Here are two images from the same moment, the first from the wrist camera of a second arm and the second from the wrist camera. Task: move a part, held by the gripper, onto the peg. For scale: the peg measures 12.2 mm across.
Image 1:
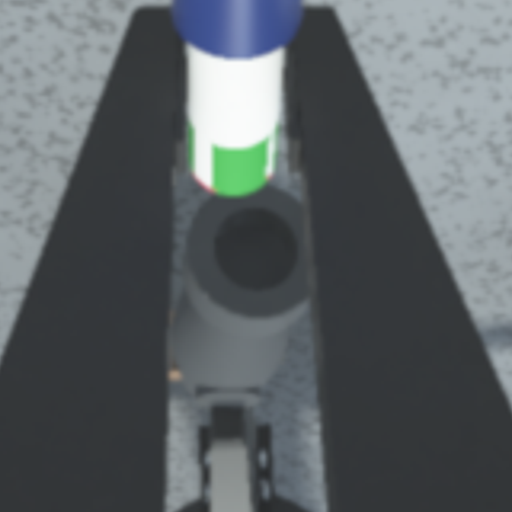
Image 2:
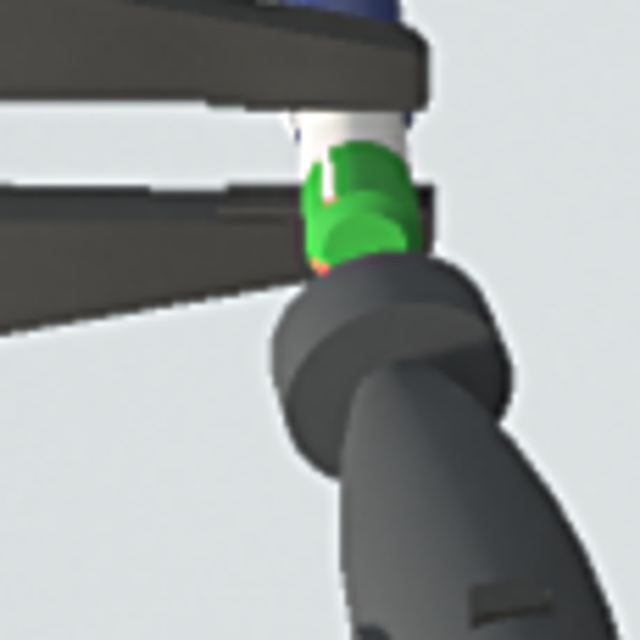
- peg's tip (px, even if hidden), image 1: [232, 163]
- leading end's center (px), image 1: [255, 248]
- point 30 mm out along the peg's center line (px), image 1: [229, 271]
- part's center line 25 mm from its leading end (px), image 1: [238, 303]
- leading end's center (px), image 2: [381, 342]
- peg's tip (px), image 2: [365, 250]
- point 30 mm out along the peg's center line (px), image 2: [383, 417]
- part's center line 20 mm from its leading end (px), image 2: [430, 481]
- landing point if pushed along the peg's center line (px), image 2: [367, 216]
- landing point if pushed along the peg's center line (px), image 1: [260, 160]
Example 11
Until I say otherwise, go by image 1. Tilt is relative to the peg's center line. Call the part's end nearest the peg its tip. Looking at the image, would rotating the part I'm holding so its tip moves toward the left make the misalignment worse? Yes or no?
No
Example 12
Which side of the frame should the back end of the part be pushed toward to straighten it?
Right
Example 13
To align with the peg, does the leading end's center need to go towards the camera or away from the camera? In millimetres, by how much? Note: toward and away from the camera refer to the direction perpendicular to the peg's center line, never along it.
1 mm towards
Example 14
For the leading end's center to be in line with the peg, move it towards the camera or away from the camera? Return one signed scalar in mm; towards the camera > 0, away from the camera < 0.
1
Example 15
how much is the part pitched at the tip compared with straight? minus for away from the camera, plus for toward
+8°
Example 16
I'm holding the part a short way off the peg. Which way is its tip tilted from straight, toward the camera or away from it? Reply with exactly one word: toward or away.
toward
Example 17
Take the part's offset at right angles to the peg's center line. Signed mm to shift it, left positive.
4 mm
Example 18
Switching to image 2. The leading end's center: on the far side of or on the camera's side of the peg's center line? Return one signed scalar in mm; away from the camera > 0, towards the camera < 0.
-4
